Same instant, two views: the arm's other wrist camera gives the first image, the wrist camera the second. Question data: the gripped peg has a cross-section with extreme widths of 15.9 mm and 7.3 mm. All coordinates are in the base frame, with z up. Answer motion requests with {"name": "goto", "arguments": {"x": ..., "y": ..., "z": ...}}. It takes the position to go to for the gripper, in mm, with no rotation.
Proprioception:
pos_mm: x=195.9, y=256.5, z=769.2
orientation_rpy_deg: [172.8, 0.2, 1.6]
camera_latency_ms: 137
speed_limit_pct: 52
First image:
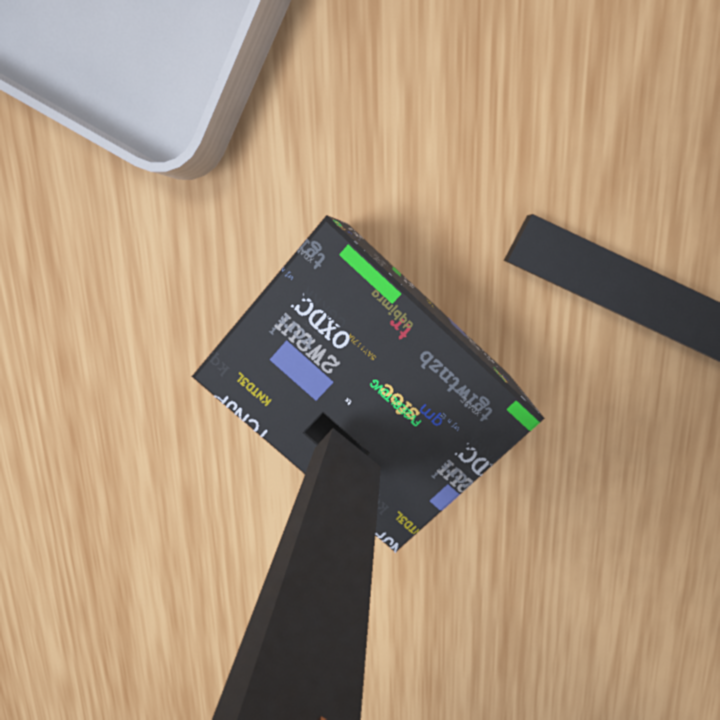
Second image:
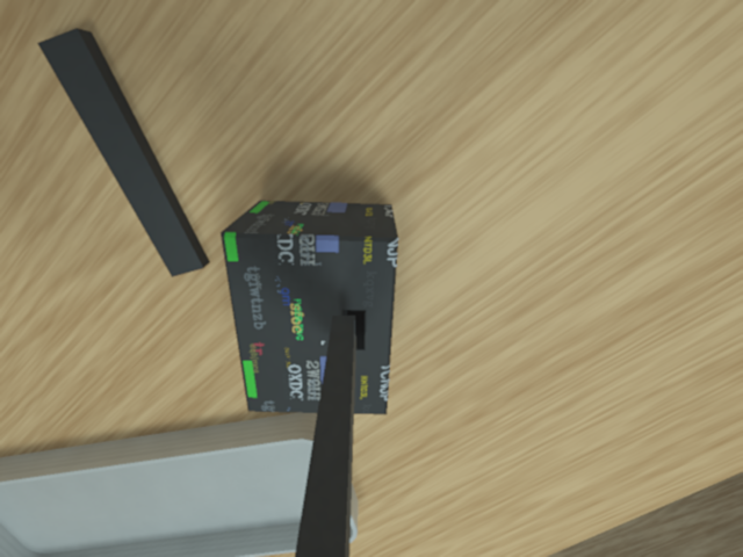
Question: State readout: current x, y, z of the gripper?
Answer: x=195.9, y=256.5, z=769.2
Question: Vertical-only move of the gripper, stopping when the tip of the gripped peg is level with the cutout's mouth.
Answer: {"name": "goto", "arguments": {"x": 195.9, "y": 256.5, "z": 760.6}}
